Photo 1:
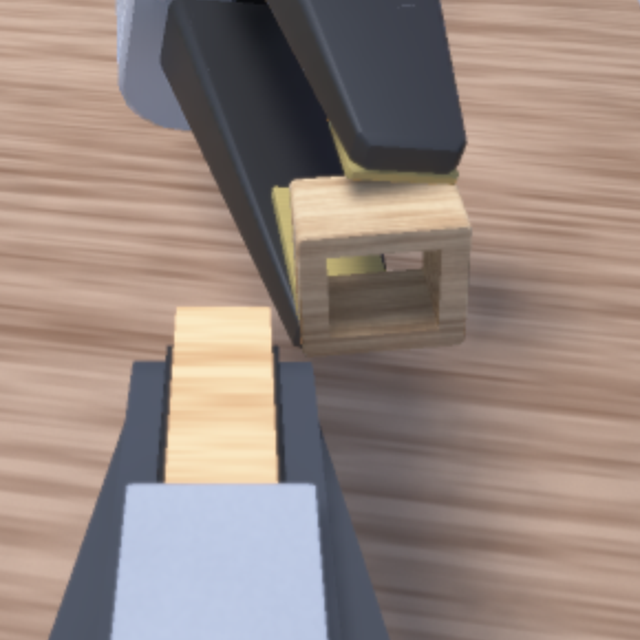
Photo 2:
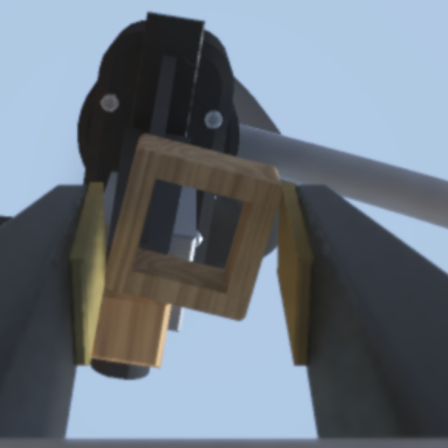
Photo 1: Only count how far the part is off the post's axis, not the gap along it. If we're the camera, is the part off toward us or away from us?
toward us
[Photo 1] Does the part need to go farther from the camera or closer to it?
Farther from the camera, by 4.7 mm.
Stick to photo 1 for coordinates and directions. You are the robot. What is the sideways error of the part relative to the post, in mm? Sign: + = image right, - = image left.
+21.4 mm
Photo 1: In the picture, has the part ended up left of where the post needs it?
No
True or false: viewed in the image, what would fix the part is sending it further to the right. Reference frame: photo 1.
False
